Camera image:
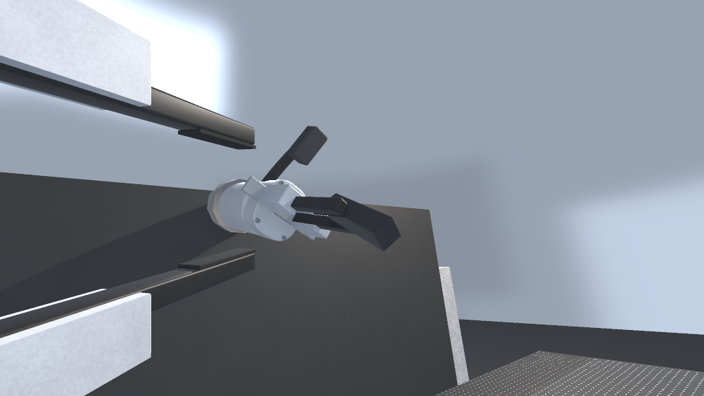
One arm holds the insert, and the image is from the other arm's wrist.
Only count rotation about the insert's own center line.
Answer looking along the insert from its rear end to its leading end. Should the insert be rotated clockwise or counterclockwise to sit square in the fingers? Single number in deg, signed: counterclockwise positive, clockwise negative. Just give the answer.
-17
